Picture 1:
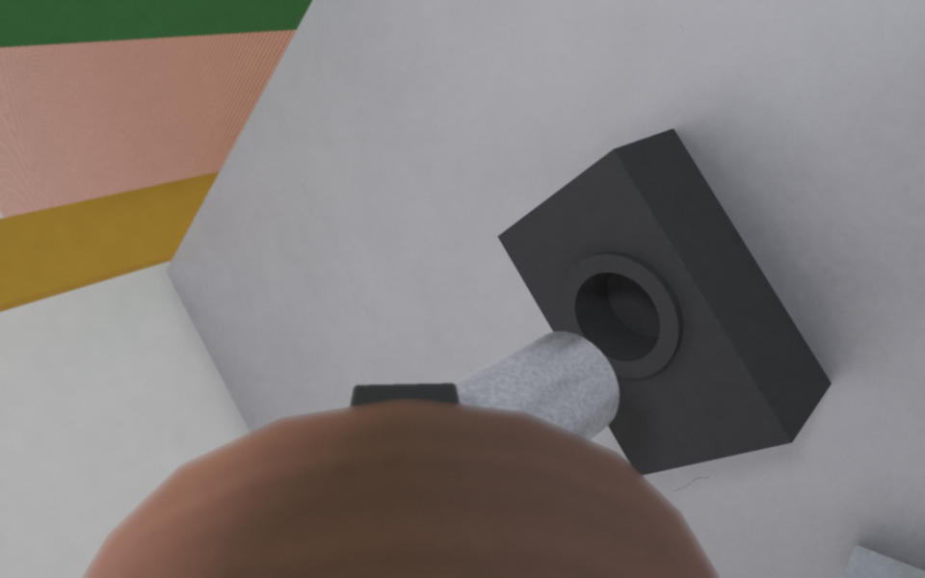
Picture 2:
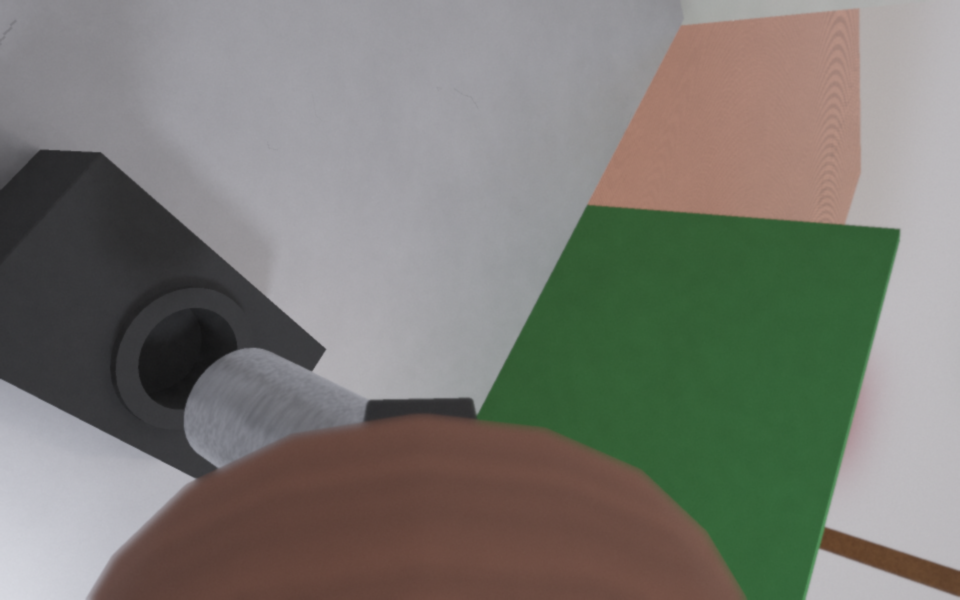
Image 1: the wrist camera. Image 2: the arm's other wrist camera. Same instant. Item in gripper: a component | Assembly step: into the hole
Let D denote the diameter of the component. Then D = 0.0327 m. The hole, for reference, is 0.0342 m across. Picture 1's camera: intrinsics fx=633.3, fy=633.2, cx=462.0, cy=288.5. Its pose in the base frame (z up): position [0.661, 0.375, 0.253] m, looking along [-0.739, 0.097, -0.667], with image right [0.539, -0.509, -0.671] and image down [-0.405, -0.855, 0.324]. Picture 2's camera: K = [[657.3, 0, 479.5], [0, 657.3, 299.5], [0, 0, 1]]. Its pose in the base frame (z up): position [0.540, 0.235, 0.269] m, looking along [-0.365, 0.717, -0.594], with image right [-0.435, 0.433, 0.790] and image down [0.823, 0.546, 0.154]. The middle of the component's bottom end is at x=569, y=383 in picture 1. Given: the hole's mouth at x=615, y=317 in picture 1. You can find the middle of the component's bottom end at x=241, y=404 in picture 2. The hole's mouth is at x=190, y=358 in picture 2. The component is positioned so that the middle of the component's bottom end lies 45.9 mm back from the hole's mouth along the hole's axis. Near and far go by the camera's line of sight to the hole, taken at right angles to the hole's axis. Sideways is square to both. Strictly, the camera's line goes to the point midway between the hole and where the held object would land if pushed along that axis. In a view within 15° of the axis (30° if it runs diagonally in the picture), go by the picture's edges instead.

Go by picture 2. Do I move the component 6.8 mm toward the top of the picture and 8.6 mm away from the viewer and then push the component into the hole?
No. Tilt the component's back end 4.4° toward the top of the picture and 2.4° toward the viewer, pivoting on its tip. Then make that move, and guide it straight in.
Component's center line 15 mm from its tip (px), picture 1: x=541, y=402
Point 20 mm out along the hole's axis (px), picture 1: x=585, y=338
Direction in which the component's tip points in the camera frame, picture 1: [0.66, -0.25, 0.71]
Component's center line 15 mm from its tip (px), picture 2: x=273, y=423
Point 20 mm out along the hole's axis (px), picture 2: x=224, y=372
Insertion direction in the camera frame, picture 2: [-0.79, -0.15, 0.59]
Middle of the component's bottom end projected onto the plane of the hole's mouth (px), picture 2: x=158, y=368
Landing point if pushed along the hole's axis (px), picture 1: x=643, y=327
